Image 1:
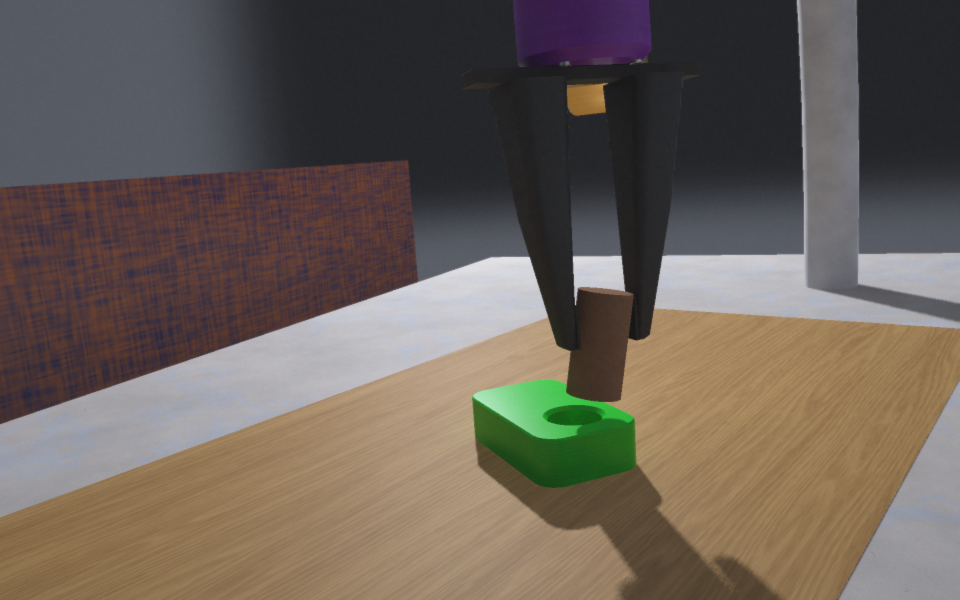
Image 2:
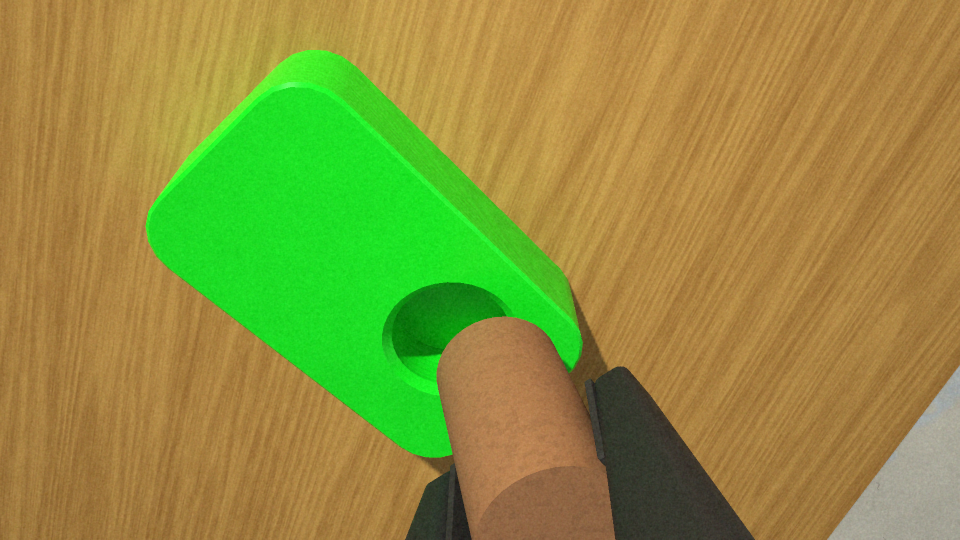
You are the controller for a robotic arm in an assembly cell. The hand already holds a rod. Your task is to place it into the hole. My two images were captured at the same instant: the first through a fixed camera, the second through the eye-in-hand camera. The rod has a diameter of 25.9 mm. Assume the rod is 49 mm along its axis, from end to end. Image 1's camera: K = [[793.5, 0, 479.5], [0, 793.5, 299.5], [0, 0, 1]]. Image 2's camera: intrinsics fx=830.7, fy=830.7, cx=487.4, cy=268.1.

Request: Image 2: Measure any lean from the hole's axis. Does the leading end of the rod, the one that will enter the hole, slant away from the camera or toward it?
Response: away
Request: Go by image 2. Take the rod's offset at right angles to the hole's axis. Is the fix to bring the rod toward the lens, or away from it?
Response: Toward the lens, 0.8 mm.
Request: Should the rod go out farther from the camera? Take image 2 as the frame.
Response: No
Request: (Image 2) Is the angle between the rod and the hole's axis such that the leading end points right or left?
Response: left
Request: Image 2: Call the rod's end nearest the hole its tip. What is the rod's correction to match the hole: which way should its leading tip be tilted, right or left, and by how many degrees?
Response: Right, 8 degrees
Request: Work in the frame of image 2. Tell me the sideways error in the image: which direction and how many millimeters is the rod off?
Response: Right, 9.8 mm
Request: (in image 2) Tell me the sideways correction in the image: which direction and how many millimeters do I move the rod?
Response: Left, 9.8 mm
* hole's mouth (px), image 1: (574, 414)
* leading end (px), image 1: (593, 394)
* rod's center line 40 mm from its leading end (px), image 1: (603, 311)
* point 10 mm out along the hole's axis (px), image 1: (573, 394)
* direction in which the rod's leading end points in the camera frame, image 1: [-0.10, 0.99, 0.12]
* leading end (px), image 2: (498, 372)
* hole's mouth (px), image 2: (451, 341)
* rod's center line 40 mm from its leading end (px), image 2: (542, 496)
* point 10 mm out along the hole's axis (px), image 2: (451, 369)
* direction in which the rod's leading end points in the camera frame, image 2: [-0.17, -0.40, 0.90]
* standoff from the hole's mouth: 10.5 mm
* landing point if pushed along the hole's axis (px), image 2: (496, 343)
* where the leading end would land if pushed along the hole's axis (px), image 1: (594, 416)
